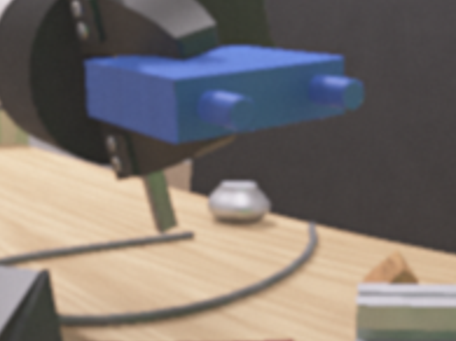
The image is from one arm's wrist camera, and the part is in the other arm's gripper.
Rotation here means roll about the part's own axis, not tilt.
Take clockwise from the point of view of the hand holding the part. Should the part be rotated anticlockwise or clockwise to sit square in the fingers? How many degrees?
clockwise, 12°

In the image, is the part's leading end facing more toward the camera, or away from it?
toward

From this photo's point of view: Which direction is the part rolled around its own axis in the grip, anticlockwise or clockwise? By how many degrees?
clockwise, 12°

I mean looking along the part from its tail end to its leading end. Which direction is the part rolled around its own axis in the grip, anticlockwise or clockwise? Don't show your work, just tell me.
anticlockwise

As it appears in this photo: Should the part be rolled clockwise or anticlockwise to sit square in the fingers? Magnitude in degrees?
anticlockwise, 12°
